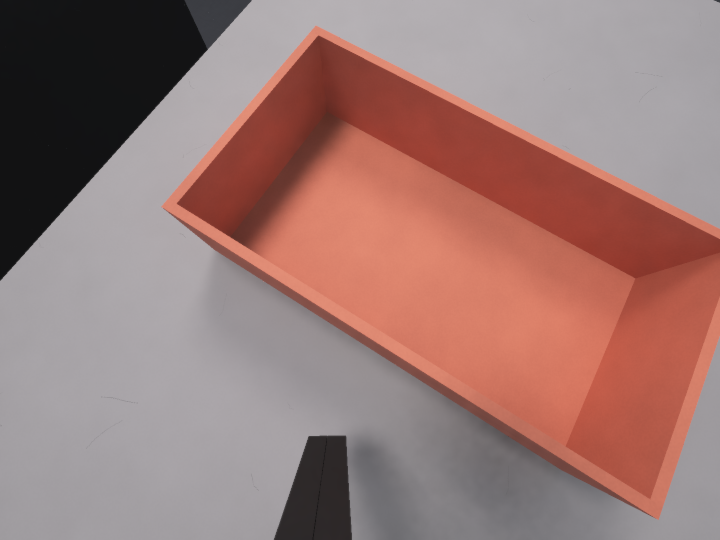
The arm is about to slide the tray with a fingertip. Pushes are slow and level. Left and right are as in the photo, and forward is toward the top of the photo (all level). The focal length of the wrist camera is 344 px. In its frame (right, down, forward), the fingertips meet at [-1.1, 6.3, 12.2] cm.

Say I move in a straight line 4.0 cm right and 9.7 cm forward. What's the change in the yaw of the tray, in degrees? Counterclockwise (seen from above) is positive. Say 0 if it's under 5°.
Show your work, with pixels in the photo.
The push goes from [328, 448] to [426, 200].
In the photo, it goes mostly up.
The center of mass is at [434, 252]. Projected to the push's height, it's at [444, 239].
The push's line passes left of the center of mass.
Pushing up, left of the center of mass, turns it clockwise.
Answer: -18
